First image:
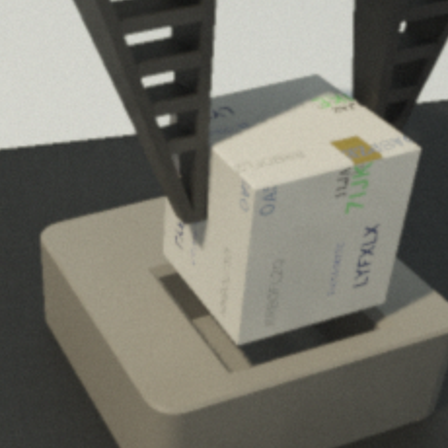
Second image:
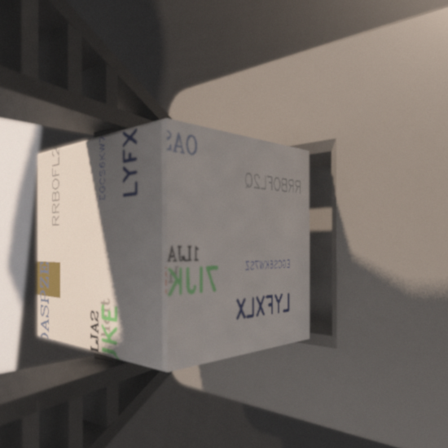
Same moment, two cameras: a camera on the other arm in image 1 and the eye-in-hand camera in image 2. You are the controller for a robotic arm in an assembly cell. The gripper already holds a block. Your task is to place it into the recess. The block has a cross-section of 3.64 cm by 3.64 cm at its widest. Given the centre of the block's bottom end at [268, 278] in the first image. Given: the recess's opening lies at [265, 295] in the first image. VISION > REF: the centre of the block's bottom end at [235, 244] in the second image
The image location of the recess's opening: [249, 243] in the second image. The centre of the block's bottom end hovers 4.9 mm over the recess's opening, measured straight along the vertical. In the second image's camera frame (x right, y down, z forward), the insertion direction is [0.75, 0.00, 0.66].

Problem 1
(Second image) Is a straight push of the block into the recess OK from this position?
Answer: Yes. It's lined up and straight, so slide it straight in.

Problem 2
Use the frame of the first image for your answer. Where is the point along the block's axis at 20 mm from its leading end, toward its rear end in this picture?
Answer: [278, 205]

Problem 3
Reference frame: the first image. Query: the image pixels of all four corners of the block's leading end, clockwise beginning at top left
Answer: [166, 255], [295, 222], [380, 303], [238, 345]

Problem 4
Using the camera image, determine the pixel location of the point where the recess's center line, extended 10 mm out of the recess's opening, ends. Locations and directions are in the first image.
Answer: [270, 260]

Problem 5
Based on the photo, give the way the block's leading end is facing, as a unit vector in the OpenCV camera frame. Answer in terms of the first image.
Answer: [0.05, 0.76, 0.65]

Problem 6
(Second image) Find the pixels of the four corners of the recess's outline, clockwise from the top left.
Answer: [188, 170], [326, 149], [327, 337], [189, 317]

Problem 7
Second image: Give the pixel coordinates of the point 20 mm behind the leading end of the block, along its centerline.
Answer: [171, 245]

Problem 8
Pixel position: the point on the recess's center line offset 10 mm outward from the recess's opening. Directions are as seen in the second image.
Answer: [221, 243]

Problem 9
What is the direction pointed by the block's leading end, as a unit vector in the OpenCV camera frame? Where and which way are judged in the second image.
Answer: [0.75, 0.00, 0.66]

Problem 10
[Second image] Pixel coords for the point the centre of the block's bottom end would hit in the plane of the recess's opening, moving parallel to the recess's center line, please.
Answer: [248, 244]

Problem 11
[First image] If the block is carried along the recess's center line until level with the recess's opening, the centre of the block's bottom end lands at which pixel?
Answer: [266, 295]
